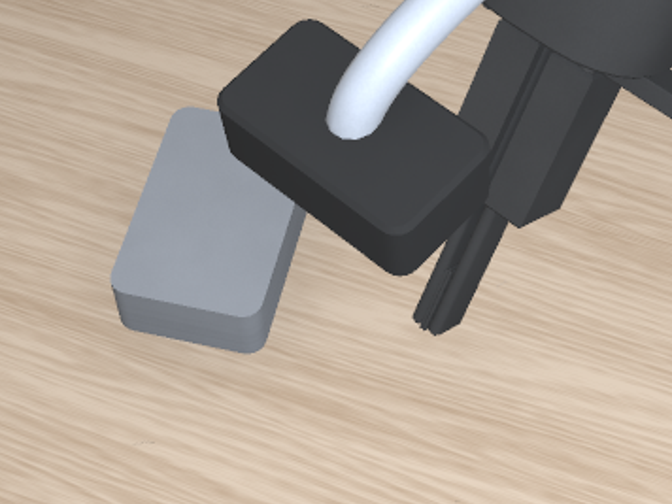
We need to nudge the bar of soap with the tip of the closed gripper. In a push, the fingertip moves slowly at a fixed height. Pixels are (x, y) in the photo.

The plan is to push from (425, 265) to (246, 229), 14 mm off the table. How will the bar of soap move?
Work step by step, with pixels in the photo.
In the photo, it goes mostly left.
The center of mass is at (217, 227).
The push's line passes through the center of mass.
Pushing left, through the center of mass, slides it with almost no turn.
Answer: It slides along with almost no turn.
